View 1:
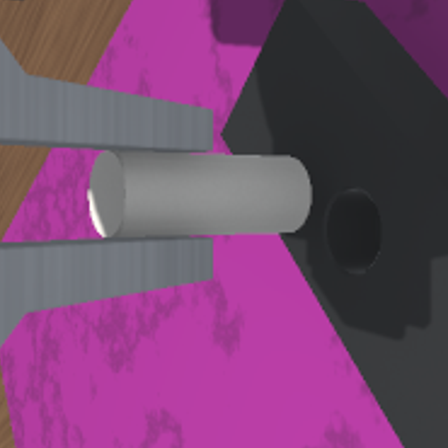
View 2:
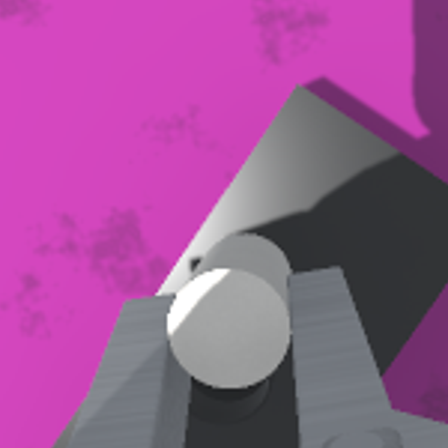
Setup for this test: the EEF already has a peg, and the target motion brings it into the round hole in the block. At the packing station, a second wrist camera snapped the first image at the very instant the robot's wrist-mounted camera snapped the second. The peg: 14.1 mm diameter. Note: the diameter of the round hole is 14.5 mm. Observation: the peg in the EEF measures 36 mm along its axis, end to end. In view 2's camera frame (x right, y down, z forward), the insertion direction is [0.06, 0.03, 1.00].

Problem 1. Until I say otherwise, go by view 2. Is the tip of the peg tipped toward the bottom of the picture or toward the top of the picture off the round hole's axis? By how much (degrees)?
0°
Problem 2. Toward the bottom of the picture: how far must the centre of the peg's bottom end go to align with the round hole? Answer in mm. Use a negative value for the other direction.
15.9
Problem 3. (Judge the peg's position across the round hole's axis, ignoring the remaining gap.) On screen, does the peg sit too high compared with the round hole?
Yes
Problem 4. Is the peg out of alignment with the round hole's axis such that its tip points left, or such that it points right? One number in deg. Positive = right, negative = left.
0
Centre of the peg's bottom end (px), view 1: (287, 194)
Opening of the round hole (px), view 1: (350, 231)
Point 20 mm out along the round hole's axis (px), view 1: (254, 233)
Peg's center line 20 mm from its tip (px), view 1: (194, 194)
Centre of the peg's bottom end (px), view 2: (244, 280)
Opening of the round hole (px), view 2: (222, 377)
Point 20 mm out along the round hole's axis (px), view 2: (211, 414)
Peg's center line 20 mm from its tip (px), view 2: (237, 304)
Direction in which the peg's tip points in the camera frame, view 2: [0.06, 0.03, 1.00]
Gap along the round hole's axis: 2.4 mm
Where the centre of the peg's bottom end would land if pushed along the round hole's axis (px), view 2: (245, 277)
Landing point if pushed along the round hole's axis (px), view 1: (298, 194)
